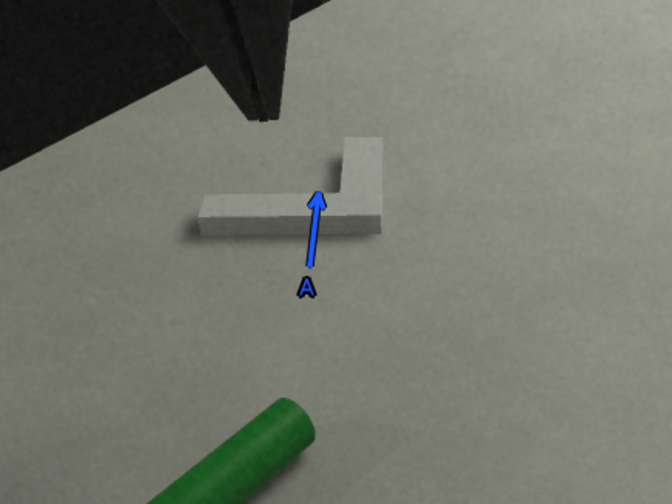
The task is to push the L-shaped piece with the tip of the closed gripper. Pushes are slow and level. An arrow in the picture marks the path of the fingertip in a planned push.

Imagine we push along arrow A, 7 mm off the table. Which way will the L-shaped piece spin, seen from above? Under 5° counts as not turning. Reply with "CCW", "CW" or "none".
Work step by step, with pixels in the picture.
The push goes from (309, 265) to (318, 194).
In the picture, it goes mostly up.
The center of mass is at (320, 197).
The push's line passes through the center of mass.
Pushing up, through the center of mass, slides it with almost no turn.
Answer: none
